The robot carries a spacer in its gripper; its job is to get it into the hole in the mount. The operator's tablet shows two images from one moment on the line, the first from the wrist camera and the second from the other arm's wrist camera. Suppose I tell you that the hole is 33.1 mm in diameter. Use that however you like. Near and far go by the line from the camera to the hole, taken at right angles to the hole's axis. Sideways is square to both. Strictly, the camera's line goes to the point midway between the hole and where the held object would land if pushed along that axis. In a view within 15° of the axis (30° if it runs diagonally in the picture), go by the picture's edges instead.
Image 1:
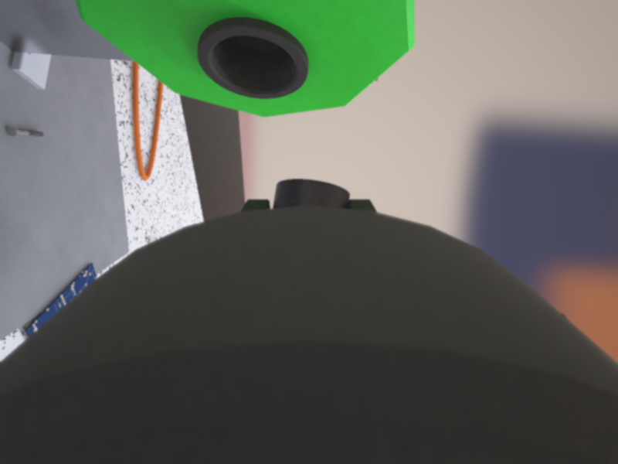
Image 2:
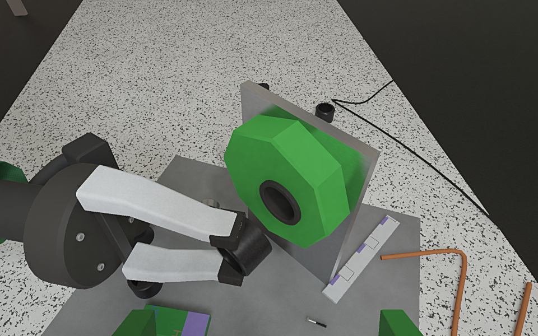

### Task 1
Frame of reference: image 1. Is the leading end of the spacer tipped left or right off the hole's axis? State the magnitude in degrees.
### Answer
5.2 degrees right
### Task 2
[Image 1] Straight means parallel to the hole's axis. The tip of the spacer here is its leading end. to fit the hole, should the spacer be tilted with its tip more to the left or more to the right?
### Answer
left
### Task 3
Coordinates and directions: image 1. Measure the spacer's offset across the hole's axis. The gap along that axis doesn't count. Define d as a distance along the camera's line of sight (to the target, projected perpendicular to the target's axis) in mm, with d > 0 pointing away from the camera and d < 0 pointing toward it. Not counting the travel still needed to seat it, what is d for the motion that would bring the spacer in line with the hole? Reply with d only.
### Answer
-16
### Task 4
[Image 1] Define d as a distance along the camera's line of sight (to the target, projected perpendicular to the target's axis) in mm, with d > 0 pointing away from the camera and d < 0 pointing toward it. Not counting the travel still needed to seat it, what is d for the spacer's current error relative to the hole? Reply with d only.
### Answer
16
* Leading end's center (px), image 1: (313, 191)
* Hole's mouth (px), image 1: (254, 69)
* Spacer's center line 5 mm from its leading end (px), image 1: (311, 202)
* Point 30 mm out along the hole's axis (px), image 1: (248, 140)
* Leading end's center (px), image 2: (254, 233)
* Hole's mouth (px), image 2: (277, 204)
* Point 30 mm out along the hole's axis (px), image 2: (251, 227)
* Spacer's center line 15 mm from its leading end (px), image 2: (237, 249)
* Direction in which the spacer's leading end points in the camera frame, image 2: [0.68, -0.59, 0.43]
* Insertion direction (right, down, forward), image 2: [0.69, -0.53, 0.49]
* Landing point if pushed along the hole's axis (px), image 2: (296, 195)
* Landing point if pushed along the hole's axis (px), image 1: (317, 98)
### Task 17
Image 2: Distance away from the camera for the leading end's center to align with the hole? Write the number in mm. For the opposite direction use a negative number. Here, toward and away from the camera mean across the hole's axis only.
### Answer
31
